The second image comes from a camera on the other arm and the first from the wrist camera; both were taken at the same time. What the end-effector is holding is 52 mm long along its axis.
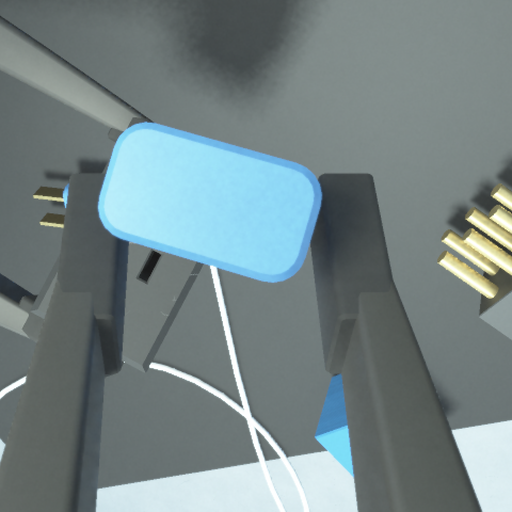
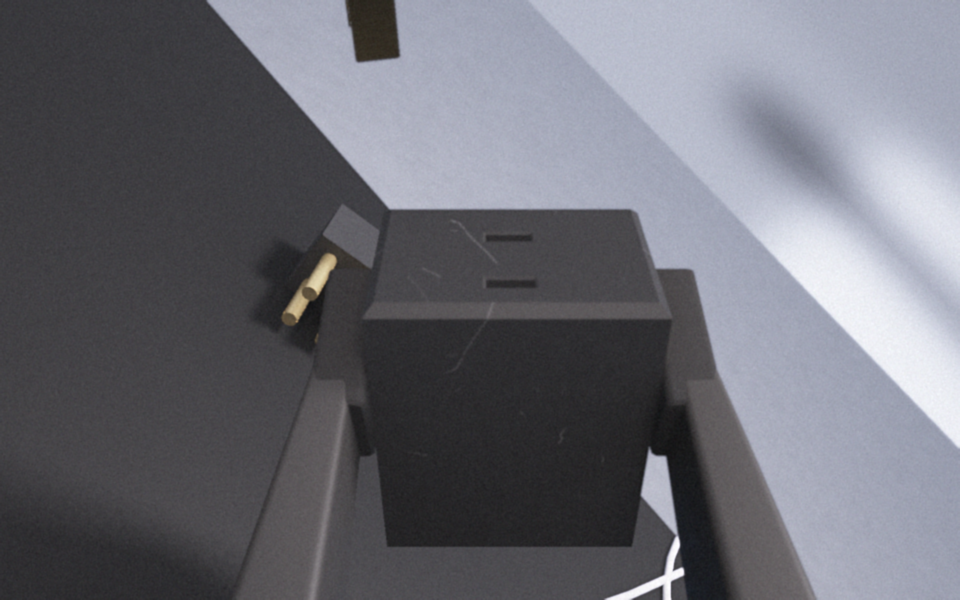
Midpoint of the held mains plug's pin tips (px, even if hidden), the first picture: (233, 213)
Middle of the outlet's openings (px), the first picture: (124, 252)
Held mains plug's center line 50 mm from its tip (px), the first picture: (208, 201)
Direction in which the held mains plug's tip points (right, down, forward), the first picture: [0.11, 0.05, 0.99]
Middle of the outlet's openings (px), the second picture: (509, 258)
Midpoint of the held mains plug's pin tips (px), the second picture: (373, 41)
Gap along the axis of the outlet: 0.0271 m
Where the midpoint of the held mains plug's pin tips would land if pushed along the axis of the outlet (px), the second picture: (386, 204)
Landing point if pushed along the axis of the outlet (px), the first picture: (232, 208)
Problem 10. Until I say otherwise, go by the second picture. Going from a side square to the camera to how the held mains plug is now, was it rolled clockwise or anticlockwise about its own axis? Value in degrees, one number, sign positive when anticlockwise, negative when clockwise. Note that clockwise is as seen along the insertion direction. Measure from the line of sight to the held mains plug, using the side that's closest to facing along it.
3
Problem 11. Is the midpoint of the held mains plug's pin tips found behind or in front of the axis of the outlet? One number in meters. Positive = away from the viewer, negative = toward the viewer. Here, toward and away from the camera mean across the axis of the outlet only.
0.0177
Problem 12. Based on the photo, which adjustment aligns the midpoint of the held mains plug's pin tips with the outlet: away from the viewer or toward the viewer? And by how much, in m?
Toward, 0.0177 m
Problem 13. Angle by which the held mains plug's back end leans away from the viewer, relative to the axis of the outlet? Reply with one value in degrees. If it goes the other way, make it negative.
-6
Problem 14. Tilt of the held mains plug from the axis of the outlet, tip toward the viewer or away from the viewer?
Away
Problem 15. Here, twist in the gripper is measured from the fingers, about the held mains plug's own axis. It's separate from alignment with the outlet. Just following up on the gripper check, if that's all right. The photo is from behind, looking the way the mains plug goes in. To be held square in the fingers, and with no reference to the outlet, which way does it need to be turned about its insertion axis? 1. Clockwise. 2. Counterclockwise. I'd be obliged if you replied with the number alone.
2
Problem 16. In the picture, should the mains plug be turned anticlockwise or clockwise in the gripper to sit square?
anticlockwise
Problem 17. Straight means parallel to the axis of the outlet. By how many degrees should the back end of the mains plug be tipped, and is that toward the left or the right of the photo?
2°, toward the right.
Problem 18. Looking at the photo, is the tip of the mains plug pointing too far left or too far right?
It's pointing too far right.
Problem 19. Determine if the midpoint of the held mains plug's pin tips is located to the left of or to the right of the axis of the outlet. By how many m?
Left, 0.0191 m
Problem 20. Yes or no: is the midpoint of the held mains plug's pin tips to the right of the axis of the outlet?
No
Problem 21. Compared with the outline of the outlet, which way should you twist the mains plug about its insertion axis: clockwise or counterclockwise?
Twist it clockwise.
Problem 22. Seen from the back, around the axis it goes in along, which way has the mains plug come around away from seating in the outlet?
Counterclockwise
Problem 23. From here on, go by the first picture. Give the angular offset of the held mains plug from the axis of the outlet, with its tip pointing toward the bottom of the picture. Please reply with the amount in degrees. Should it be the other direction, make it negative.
4
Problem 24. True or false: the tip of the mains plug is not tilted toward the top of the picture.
True
